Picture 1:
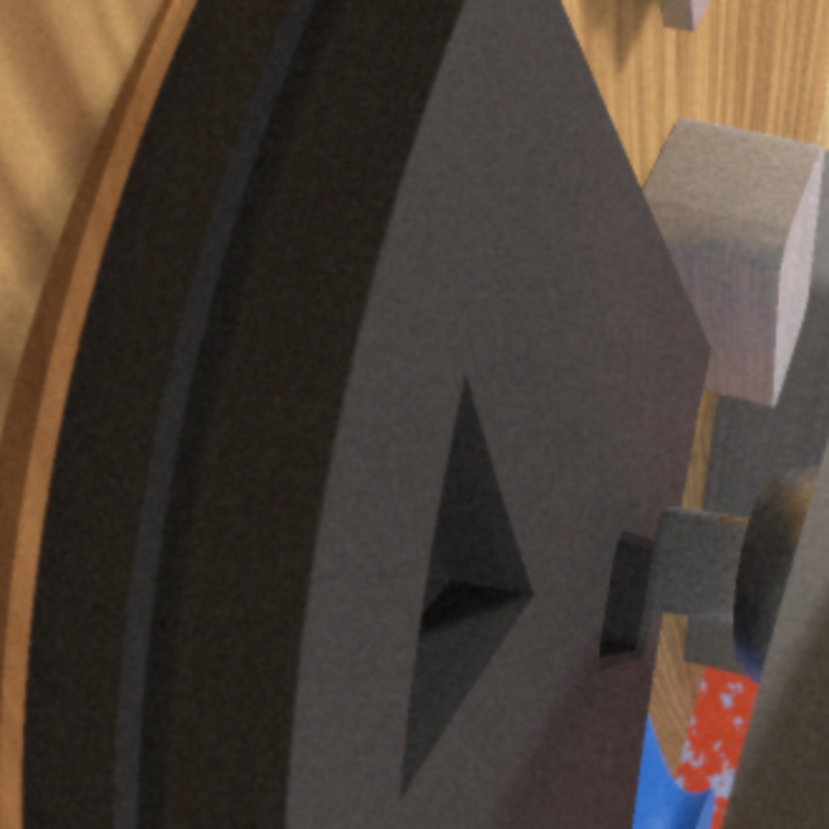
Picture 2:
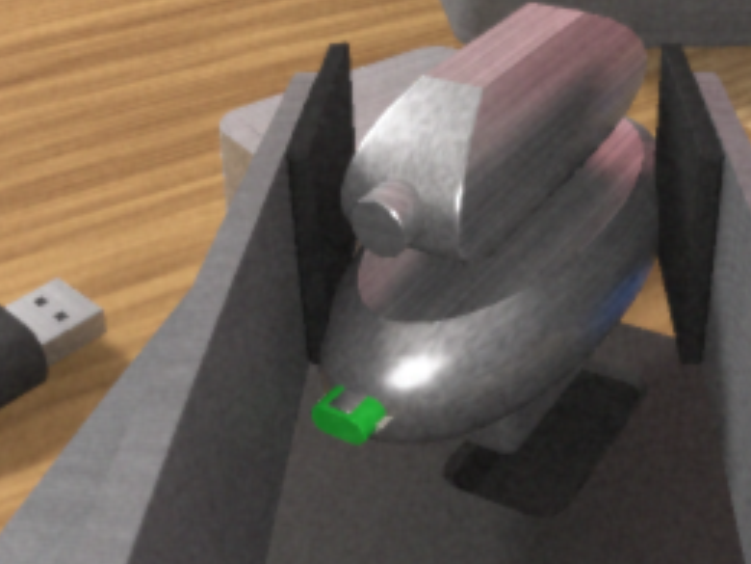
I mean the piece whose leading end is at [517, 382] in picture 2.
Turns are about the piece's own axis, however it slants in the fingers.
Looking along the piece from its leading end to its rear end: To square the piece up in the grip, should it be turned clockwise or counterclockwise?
Clockwise
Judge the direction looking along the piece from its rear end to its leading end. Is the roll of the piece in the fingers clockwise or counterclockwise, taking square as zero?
Clockwise
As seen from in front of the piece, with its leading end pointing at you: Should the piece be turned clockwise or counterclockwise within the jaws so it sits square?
Clockwise
